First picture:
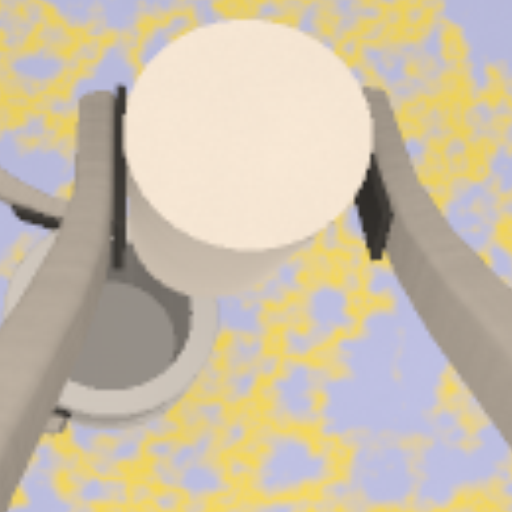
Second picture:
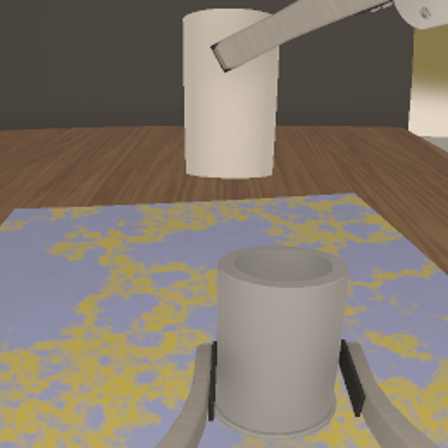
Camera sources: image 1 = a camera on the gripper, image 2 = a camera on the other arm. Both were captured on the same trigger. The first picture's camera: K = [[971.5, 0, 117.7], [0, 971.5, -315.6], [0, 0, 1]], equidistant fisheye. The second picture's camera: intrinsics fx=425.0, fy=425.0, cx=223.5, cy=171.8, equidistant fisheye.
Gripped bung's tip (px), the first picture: (211, 220)
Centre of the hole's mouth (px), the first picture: (110, 314)
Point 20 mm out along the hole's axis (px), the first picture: (111, 296)
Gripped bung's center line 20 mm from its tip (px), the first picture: (226, 185)
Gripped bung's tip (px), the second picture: (229, 172)
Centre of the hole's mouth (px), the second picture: (283, 263)
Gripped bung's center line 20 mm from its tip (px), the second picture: (230, 101)
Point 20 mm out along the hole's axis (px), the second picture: (287, 190)
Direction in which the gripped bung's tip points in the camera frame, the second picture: [-0.02, 0.99, 0.11]
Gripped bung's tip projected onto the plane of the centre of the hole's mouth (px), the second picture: (227, 251)
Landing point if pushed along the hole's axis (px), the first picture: (197, 251)
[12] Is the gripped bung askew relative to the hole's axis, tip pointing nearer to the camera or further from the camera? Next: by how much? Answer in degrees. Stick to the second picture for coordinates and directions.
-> 0°
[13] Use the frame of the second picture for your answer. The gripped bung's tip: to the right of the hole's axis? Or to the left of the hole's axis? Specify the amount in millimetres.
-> Left, 16 mm
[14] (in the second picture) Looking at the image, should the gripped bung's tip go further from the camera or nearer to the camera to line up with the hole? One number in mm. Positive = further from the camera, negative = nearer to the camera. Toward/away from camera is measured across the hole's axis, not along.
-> -9
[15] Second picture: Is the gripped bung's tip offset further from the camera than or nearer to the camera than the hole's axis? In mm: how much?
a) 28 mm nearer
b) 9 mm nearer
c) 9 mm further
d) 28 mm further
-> c
